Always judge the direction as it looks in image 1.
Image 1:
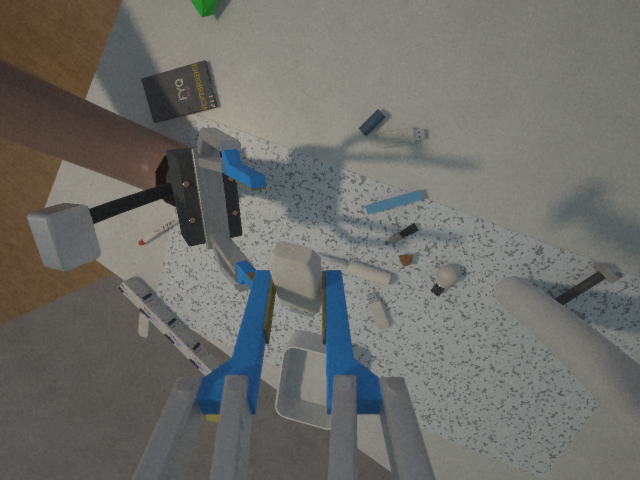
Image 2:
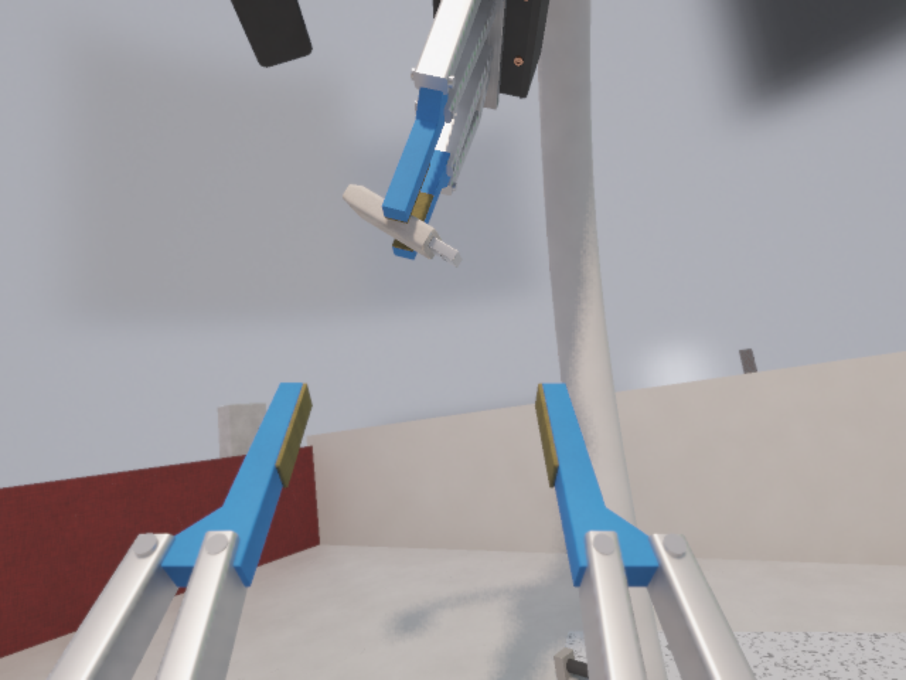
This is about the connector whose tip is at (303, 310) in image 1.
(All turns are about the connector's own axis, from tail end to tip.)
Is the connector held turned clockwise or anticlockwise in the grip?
clockwise
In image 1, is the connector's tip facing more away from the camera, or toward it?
away
